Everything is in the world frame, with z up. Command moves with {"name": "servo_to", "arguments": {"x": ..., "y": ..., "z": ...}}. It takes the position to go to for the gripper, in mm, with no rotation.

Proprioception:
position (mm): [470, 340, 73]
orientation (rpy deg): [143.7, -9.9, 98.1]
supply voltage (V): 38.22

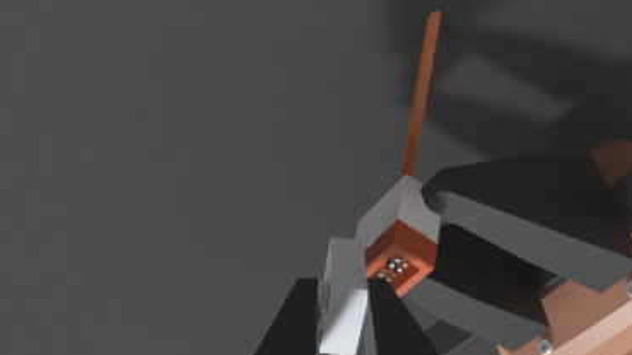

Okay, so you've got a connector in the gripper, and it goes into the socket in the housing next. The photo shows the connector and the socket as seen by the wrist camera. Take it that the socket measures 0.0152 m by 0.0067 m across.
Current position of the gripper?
[470, 340, 73]
